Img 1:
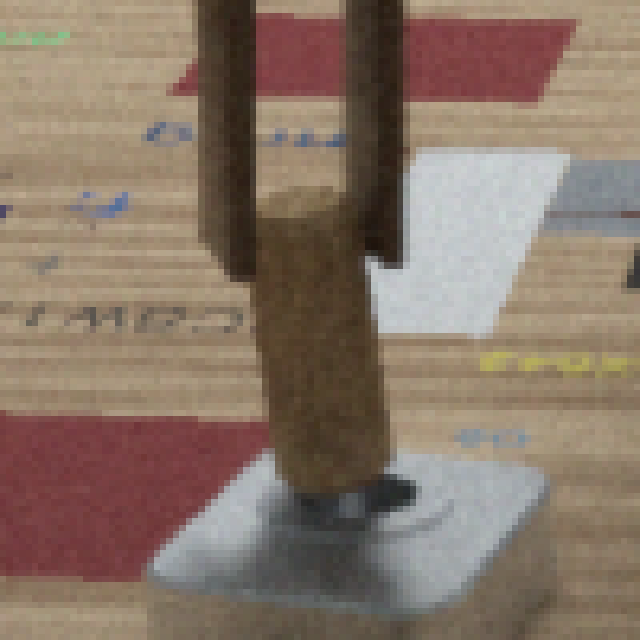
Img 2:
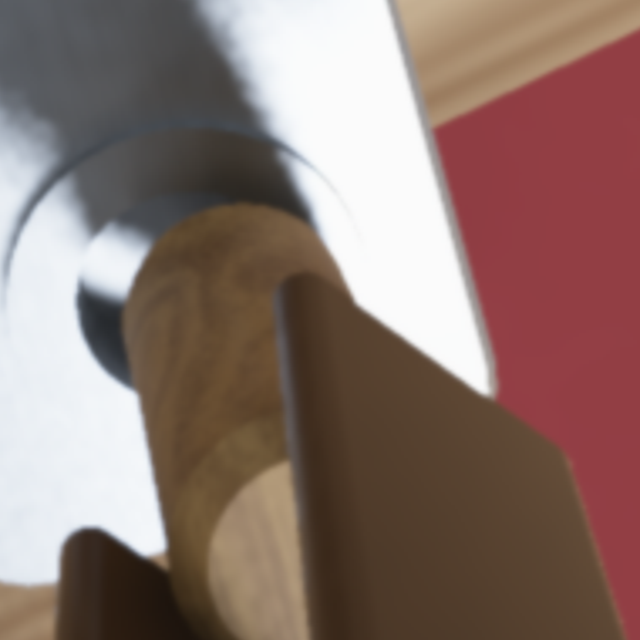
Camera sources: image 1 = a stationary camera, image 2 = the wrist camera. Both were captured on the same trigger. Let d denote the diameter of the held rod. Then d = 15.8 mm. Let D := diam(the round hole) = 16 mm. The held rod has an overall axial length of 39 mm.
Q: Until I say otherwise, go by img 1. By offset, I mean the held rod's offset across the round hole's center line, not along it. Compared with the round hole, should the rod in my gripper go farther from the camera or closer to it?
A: It should go closer to the camera.
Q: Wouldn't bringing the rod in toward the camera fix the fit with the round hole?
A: Yes
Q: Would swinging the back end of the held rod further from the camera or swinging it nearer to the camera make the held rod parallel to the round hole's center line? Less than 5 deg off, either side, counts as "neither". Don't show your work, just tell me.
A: neither
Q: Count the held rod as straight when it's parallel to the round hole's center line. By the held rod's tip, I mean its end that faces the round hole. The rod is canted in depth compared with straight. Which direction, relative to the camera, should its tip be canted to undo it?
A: Toward the camera
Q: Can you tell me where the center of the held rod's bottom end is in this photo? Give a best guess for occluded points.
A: (337, 477)
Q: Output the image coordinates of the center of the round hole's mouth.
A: (357, 494)
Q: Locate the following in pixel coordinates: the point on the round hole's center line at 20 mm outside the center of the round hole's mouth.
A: (352, 349)
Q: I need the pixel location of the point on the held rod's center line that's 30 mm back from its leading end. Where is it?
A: (306, 264)
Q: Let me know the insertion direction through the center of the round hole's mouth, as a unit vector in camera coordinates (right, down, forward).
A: [0.02, 0.97, 0.25]
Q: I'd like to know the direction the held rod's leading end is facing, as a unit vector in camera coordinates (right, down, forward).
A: [0.11, 0.95, 0.28]
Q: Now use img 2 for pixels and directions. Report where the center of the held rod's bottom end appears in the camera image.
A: (234, 305)
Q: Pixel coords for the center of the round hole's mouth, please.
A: (188, 299)
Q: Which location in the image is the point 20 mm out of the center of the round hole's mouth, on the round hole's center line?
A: (200, 439)
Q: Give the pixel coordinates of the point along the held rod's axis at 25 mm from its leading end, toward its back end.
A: (282, 455)
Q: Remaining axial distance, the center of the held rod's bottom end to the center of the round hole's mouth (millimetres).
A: 1.8 mm
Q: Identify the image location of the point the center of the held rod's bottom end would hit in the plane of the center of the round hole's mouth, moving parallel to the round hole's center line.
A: (233, 294)
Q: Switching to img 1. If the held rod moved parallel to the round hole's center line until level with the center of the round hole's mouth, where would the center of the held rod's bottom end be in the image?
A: (337, 490)
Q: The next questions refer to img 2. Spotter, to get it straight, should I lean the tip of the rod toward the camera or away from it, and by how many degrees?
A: Toward the camera, 4°
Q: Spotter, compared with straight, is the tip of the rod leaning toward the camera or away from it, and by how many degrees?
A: Away from the camera, 4°
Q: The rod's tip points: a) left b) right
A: a
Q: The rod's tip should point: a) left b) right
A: b
